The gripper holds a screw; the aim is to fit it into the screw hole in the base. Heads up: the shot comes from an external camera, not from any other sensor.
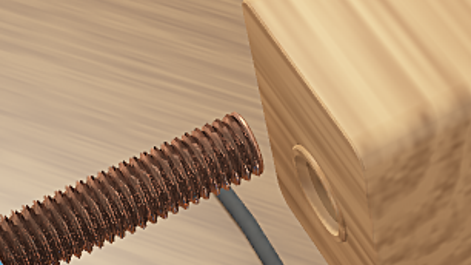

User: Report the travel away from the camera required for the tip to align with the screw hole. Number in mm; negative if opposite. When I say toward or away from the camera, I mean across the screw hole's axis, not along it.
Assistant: -1.7

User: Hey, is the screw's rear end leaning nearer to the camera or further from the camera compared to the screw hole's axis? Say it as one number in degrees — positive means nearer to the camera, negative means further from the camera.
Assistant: +2.3

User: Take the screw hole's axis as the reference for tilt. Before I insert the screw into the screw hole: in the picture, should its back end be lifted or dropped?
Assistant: Dropped

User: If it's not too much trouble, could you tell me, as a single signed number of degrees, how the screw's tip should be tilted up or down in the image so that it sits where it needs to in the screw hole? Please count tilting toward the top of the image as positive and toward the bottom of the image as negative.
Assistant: +1.9°

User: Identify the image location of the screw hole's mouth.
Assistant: [316, 195]

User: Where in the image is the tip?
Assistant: [248, 142]

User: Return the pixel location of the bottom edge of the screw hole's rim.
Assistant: [332, 227]

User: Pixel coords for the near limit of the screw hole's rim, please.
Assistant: [324, 192]

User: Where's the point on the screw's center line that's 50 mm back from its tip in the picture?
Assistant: [42, 236]

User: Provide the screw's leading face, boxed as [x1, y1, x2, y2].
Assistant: [234, 113, 263, 172]

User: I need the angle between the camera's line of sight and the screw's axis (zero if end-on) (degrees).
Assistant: 76.8°

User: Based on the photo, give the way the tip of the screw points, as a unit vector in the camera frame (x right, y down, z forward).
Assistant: [0.87, -0.38, 0.32]

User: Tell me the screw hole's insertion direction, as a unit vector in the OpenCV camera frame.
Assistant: [0.86, -0.42, 0.29]

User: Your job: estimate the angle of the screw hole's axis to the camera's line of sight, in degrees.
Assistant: 77.9°

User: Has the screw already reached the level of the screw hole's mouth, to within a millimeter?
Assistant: No

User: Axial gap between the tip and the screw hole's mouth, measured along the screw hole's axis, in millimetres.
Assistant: 8.2 mm

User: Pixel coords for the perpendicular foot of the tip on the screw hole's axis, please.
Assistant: [284, 211]

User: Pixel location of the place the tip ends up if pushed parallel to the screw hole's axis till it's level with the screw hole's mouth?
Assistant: [280, 126]

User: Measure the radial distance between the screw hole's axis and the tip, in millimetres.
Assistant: 17.4 mm
